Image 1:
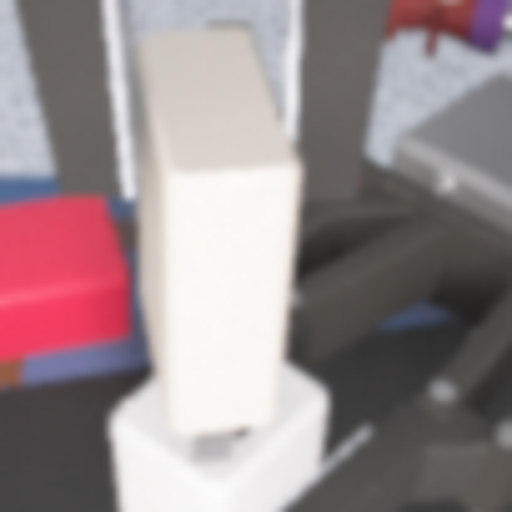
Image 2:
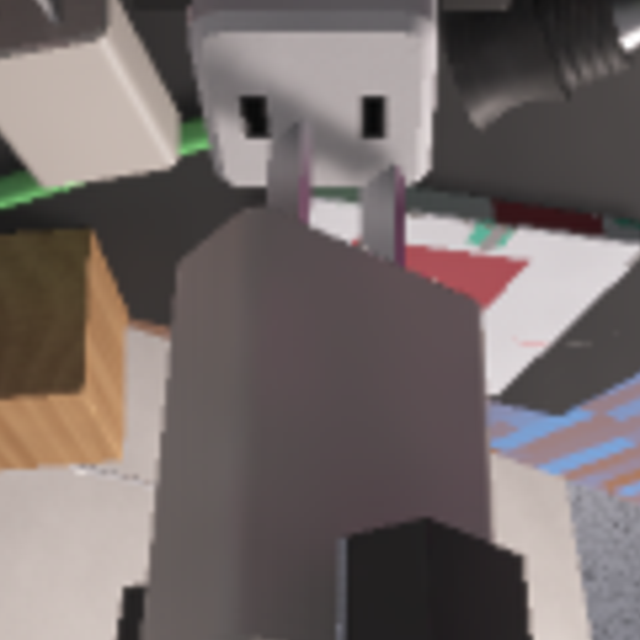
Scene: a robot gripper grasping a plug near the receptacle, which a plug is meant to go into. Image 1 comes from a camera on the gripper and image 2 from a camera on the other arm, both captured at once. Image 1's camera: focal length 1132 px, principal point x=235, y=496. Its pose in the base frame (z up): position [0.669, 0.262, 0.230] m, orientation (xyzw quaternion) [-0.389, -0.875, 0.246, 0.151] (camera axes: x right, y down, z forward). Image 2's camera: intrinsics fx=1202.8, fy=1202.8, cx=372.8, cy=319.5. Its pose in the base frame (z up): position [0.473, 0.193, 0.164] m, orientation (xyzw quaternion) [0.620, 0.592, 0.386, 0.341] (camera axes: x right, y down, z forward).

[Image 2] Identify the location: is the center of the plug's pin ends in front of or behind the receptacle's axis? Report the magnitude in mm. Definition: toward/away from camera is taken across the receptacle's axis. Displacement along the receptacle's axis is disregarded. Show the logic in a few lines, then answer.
Image 2: tip at x=337, y=154, receptacle at x=313, y=117
Image 1: tip at x=204, y=430, receptacle at x=218, y=401
Let g be the gap along the axis, d the offset away from image 2's camera, and s the offset to the right in image 2
s ≈ 2.6 mm
In image 2 it looks 4.0 mm out along the axis: 0.79 g + 0.61 d - 0.01 s = 4.0
In image 1 it looks -4.5 mm out along the axis: 0.65 g - 0.55 d - 0.52 s = -4.5
Solving: g = 0.4 mm, d = 6.1 mm
Answer: behind, 6.1 mm
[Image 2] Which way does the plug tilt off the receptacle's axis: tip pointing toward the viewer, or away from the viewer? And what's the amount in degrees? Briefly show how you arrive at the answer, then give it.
If it were straight, the plug would be seen about 54° from end-on
It's seen about 52° from end-on
Its back end leans 54 - 52 = 2° toward the viewer, so its tip points away from the viewer
Answer: away, 2 deg
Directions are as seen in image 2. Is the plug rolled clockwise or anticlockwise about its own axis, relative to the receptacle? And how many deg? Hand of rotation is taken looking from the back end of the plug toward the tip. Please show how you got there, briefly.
Across its tip, its midline runs from x=285, y=129 to x=386, y=178
Matched to the receptacle, that would run from x=273, y=154 to x=400, y=154
So it's rolled about 39° clockwise
Answer: clockwise, 39 deg
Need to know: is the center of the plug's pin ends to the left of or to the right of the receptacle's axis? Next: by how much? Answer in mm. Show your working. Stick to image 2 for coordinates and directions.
Tip at x=337, y=154, receptacle at x=313, y=117
Gap along the axis ≈ 0.4 mm
Pushed straight in, it lands at x=337, y=152
Its miss has a component of 24.1 px to the right
Scale that way ≈ 9.1 px/mm
Offset = 24.1 / 9.1 = 2.6 mm
Answer: right, 2.6 mm
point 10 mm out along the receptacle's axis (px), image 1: x=219, y=359
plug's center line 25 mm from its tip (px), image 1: x=207, y=312
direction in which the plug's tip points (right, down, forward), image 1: [-0.04, 0.61, 0.79]
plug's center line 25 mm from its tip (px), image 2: x=333, y=350
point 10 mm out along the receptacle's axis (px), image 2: x=311, y=195
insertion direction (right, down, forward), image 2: [0.00, -0.88, 0.47]
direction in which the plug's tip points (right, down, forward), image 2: [0.00, -0.86, 0.50]
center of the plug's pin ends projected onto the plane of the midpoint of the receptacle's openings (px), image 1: x=204, y=431
